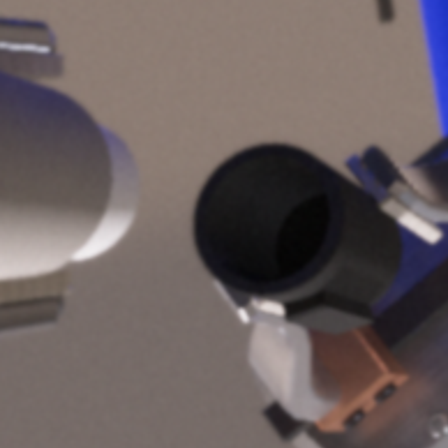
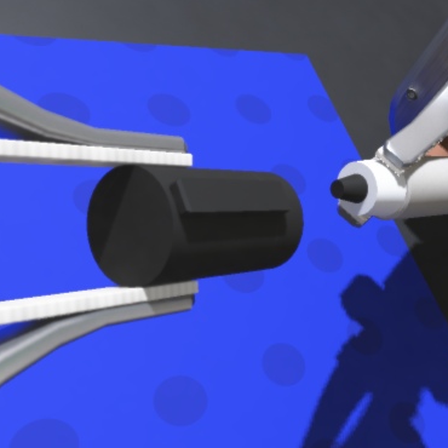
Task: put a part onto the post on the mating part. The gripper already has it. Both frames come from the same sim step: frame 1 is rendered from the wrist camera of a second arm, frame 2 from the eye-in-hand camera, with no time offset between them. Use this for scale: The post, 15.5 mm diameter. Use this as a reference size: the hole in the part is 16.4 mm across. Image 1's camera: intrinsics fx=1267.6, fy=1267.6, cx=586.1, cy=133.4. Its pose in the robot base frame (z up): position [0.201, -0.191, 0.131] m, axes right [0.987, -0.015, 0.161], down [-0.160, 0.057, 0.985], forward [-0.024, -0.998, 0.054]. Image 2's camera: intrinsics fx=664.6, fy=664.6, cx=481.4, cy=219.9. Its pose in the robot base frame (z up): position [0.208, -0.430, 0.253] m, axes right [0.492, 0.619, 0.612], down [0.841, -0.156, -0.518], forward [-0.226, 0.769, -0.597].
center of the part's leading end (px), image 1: [267, 218]
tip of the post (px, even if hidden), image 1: [102, 193]
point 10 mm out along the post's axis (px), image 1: [139, 199]
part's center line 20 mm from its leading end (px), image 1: [314, 240]
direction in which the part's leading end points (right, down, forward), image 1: [-0.09, -0.22, -0.97]
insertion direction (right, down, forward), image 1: [-0.04, -0.11, -0.99]
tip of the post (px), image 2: [337, 189]
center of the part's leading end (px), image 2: [265, 220]
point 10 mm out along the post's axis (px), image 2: [307, 190]
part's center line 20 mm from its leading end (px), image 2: [186, 223]
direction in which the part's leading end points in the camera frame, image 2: [0.40, -0.03, 0.91]
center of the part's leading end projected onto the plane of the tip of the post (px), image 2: [359, 212]
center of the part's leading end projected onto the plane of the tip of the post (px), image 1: [186, 206]
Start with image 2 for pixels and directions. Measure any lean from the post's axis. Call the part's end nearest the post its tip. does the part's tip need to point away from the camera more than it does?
no
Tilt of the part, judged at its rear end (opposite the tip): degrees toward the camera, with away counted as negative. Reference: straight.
7°
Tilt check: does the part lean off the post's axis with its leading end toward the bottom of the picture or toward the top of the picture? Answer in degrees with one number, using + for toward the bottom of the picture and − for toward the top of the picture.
+2
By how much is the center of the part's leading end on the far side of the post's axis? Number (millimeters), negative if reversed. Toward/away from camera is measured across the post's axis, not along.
-6.8
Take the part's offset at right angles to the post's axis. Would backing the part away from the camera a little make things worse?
No
